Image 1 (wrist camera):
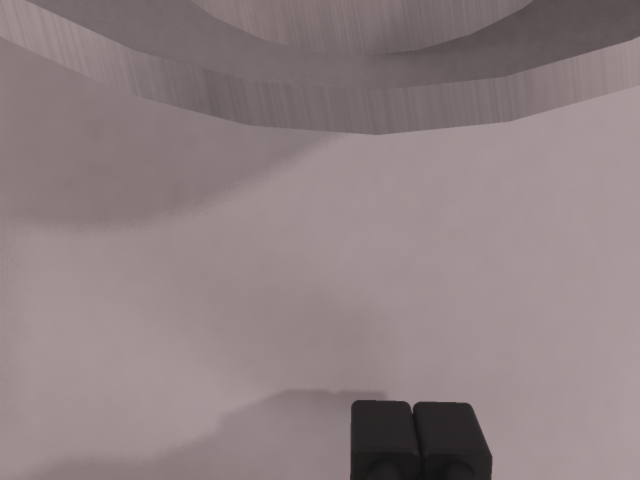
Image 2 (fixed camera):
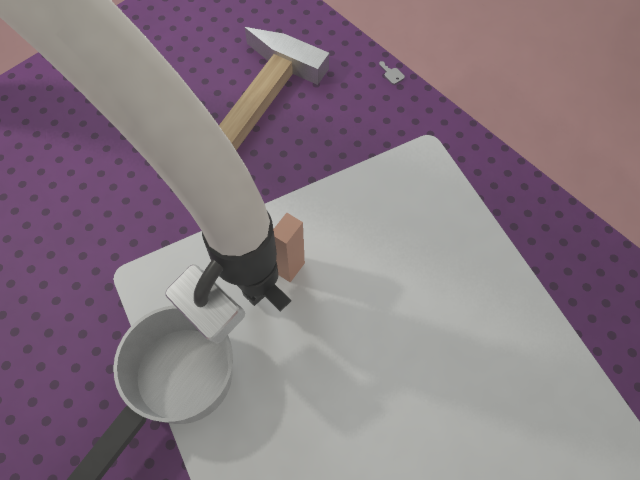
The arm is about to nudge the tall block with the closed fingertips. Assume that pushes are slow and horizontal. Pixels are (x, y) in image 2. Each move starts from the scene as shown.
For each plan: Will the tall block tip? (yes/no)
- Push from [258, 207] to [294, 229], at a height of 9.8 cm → yes
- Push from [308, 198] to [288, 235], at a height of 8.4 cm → yes
